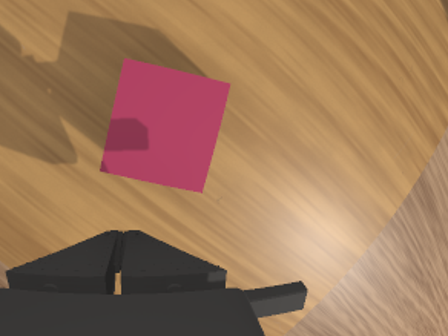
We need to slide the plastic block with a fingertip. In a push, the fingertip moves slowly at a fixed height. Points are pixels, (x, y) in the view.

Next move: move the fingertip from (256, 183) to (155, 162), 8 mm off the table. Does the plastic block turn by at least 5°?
Yes.
